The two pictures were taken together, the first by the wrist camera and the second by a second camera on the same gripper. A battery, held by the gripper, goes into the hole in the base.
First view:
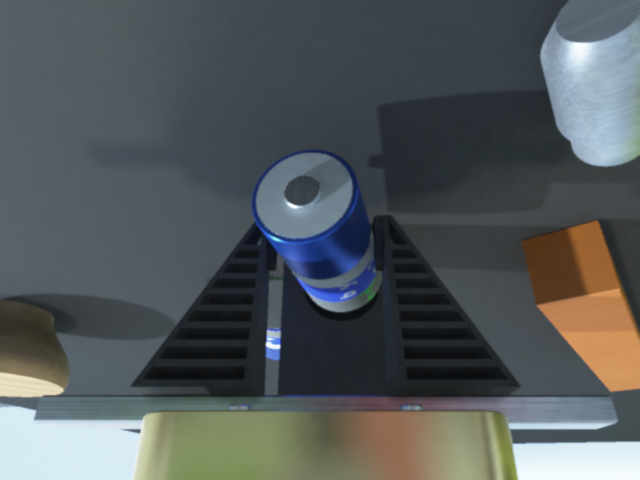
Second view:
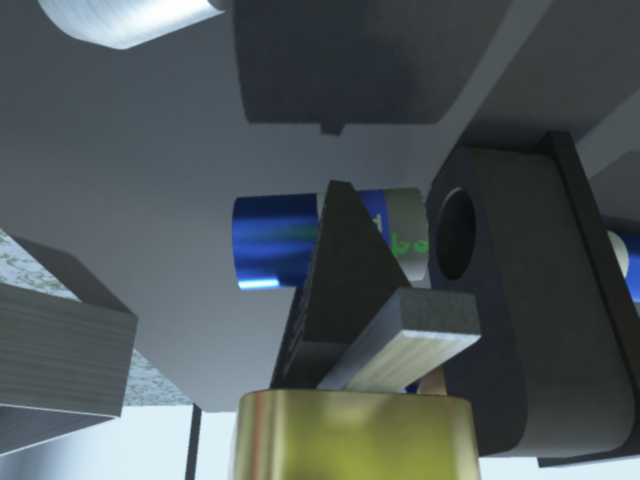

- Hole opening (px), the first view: [341, 285]
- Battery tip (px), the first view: [343, 274]
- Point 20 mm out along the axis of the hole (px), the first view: [341, 259]
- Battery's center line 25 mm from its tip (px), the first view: [326, 240]
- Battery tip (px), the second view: [418, 233]
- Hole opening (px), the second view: [453, 234]
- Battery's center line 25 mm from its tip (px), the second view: [329, 238]
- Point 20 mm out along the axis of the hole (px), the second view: [386, 229]
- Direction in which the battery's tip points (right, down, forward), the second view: [1.00, -0.06, 0.01]
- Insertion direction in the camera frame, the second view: [0.99, 0.06, 0.16]
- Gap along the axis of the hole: 10.8 mm
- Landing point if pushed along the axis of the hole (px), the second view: [454, 236]
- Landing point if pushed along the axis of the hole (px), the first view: [343, 287]

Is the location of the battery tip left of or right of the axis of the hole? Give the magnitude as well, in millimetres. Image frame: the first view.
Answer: 0.5 mm right

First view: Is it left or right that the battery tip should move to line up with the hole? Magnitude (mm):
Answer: 0.5 mm left

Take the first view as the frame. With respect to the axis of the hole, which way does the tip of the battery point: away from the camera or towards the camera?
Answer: Away

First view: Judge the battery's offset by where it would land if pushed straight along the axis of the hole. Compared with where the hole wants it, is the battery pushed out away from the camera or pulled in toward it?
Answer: Pulled in

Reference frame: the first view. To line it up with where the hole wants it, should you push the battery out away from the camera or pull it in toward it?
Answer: Push out

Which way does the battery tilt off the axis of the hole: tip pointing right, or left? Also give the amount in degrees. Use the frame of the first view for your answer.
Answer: 11° right

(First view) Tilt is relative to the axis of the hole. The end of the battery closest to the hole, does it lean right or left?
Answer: It leans right.

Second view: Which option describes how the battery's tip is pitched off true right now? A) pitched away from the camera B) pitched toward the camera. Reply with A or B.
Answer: B
